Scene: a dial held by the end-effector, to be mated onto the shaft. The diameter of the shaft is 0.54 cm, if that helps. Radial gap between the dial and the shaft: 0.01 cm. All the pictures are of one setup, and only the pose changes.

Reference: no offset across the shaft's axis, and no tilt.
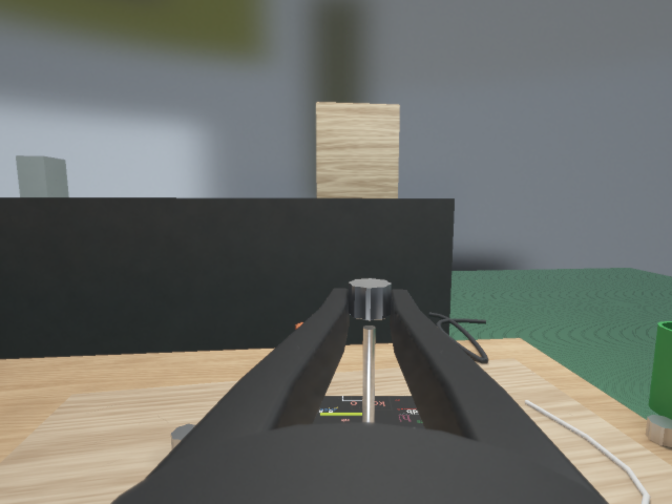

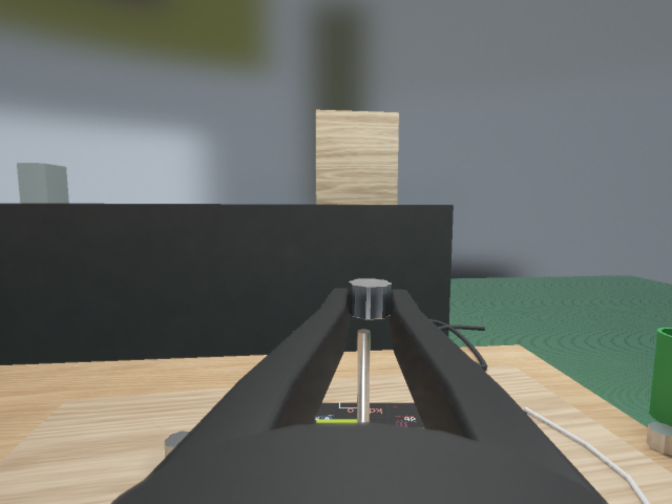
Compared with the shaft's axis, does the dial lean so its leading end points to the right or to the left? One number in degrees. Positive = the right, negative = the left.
-1

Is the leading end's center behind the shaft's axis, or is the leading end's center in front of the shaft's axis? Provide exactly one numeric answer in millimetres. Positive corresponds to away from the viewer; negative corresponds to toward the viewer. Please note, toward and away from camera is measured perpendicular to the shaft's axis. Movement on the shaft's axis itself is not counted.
2.0

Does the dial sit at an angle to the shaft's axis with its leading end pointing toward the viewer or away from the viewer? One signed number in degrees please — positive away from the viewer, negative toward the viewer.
0
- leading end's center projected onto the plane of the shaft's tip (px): [369, 329]
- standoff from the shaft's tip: 7.2 mm

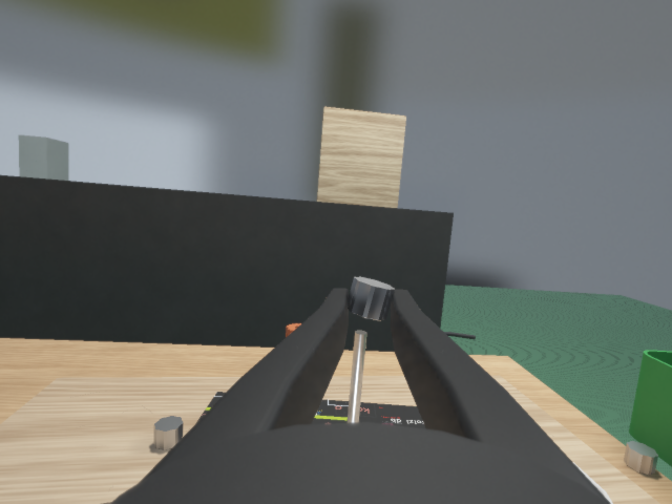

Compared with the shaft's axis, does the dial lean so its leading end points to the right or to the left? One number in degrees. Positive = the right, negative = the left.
-10

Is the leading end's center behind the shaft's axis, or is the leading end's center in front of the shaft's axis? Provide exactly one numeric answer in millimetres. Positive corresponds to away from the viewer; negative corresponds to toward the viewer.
-2.4

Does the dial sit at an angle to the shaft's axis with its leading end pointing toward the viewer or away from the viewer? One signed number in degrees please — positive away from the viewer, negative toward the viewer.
-3
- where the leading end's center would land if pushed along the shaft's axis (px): [363, 334]
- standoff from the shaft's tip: 9.6 mm

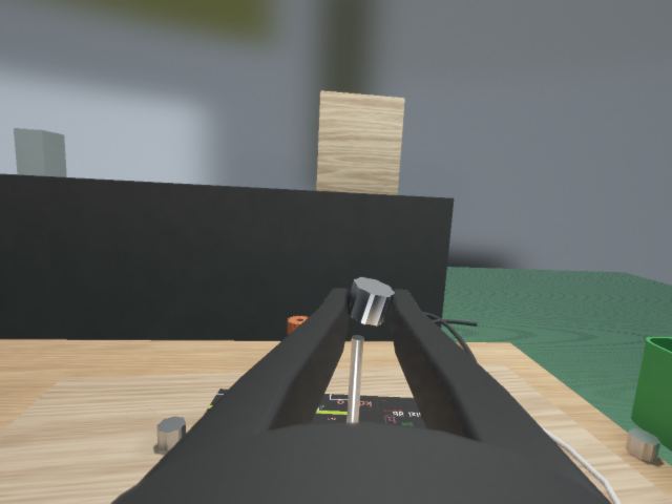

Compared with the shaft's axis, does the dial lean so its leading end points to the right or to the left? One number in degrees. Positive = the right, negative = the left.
-13

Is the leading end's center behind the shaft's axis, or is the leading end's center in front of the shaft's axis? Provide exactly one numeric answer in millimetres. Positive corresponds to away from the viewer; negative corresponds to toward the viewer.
1.3

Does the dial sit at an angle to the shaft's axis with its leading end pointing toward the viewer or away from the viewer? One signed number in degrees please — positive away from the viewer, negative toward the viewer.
6
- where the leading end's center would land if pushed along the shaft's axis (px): [363, 336]
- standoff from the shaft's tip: 10.0 mm

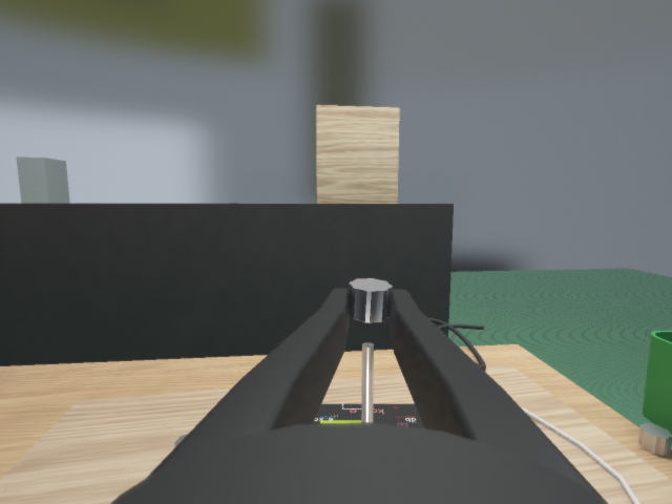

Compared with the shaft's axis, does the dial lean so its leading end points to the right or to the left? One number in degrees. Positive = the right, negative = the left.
-3

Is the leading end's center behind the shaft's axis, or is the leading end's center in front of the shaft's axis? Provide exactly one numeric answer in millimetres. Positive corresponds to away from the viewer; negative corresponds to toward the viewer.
-4.8

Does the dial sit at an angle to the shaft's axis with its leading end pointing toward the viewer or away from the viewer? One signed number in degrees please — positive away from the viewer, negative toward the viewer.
5
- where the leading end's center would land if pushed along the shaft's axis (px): [368, 349]
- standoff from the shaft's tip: 15.6 mm

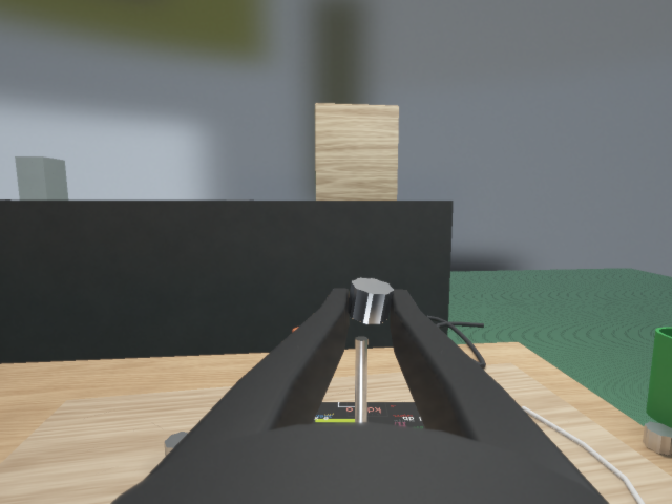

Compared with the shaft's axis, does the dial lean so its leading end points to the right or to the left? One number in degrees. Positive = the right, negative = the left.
-9

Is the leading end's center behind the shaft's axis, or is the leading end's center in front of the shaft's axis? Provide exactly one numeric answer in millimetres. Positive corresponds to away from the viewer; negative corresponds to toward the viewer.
2.7

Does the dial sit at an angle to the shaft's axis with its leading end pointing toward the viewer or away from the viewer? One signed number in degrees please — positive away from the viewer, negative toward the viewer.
8
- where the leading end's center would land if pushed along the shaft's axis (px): [367, 336]
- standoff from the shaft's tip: 9.7 mm

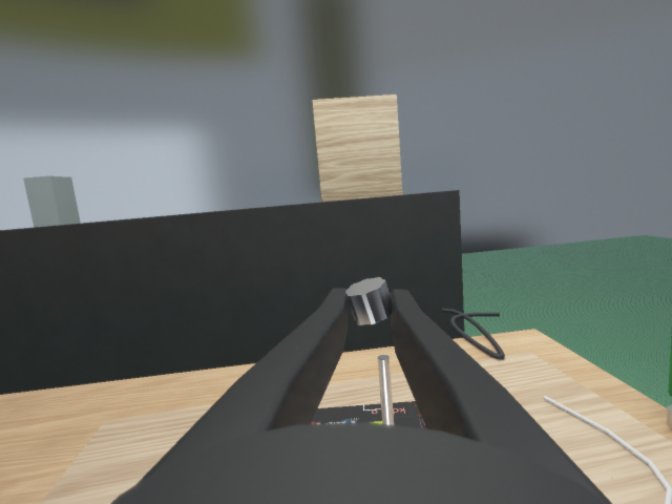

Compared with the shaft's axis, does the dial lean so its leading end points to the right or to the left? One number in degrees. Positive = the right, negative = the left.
13

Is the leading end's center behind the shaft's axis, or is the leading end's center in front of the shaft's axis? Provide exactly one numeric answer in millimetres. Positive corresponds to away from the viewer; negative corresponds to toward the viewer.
-2.4

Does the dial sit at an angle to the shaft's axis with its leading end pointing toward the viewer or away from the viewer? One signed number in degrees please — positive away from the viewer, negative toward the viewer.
5
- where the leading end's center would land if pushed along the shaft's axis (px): [377, 360]
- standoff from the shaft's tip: 20.8 mm
